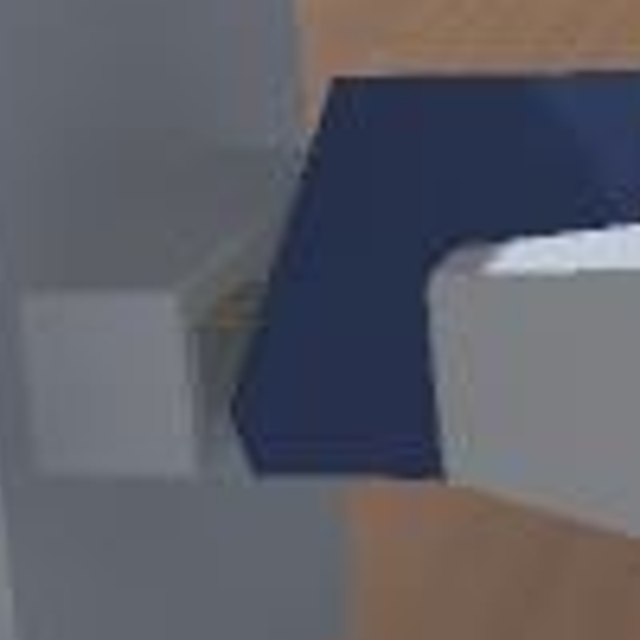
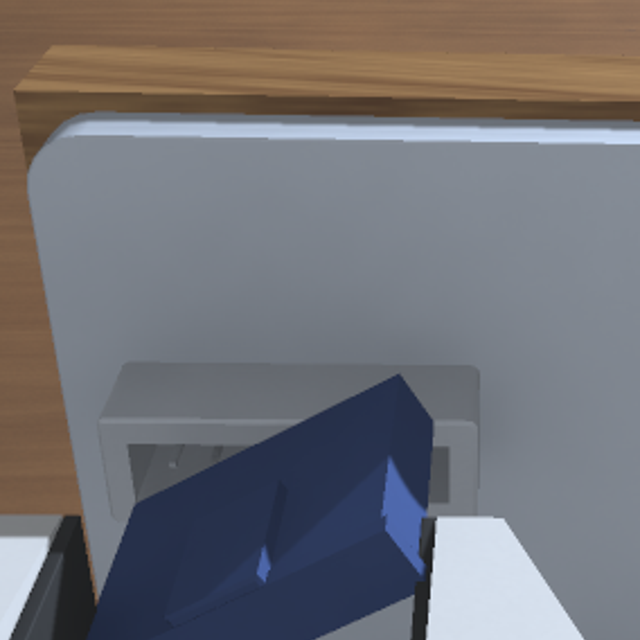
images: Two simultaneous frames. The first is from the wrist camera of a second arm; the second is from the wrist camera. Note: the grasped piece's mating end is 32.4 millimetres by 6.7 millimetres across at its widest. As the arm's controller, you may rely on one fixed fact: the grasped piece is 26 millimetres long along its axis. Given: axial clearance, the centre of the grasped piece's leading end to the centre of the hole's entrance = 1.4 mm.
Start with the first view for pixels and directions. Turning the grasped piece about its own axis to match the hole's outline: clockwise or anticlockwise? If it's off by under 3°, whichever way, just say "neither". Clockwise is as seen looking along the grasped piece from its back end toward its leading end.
Clockwise
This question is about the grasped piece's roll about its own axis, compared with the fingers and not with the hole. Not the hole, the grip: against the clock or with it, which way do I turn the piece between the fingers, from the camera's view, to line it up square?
with
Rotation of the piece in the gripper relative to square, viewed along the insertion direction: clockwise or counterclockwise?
Counterclockwise
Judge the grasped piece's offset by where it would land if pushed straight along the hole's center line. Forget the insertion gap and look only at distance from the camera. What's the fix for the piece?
Move it away from the camera.
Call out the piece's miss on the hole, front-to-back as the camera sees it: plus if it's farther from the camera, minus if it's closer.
-1.2 mm
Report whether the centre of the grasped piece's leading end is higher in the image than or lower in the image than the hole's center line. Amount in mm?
Higher, 2.3 mm
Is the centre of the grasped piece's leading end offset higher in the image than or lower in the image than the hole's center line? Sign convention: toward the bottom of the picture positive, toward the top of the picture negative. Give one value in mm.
-2.3
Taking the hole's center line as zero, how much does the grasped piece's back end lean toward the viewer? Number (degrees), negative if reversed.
0
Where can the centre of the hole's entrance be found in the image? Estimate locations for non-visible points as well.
[279, 303]
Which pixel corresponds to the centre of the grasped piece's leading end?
[291, 270]
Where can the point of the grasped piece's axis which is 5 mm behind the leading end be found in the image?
[359, 270]
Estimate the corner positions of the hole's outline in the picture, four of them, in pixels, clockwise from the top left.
[195, 322], [345, 190], [354, 286], [206, 427]
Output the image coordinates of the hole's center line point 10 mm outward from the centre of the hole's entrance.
[413, 303]
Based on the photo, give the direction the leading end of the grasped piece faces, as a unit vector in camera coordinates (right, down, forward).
[-0.95, -0.01, 0.32]
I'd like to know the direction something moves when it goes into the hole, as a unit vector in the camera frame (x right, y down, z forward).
[-0.95, -0.01, 0.32]
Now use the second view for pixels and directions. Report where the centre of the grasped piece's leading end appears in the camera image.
[282, 461]
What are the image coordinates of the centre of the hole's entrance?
[291, 474]
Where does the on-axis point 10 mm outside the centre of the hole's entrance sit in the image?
[277, 533]
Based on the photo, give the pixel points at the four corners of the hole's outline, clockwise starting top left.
[126, 443], [449, 446], [449, 504], [135, 502]
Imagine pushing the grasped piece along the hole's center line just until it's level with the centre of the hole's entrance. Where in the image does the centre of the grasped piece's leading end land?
[284, 454]
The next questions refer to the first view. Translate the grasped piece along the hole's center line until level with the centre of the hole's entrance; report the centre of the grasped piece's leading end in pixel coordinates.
[273, 270]
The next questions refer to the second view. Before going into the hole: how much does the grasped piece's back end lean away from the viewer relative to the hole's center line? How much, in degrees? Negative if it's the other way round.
0
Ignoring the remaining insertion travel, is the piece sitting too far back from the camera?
No.
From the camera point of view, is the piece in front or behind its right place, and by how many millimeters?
In front, 2.4 mm
